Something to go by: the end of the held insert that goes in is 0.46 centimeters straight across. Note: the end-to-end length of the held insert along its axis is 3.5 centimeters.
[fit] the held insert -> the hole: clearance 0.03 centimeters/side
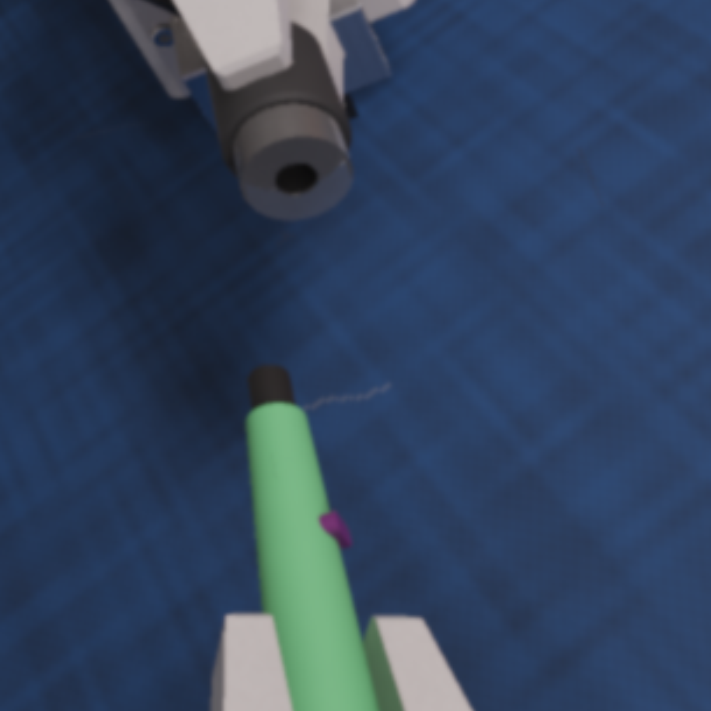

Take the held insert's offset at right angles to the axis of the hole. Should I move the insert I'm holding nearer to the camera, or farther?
I should move it nearer.
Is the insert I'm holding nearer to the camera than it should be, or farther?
It's farther than it should be.
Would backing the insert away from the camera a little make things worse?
Yes
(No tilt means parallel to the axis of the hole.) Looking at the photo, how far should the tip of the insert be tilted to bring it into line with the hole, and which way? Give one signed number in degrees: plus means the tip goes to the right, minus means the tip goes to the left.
-2°
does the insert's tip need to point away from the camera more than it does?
yes
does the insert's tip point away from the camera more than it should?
no
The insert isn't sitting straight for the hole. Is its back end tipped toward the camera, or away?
Away
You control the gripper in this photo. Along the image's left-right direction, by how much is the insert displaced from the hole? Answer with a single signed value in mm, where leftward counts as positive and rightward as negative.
+8 mm
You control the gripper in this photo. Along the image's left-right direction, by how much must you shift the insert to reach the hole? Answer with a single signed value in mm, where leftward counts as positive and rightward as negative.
-8 mm
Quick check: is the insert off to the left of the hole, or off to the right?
It's off to the left.
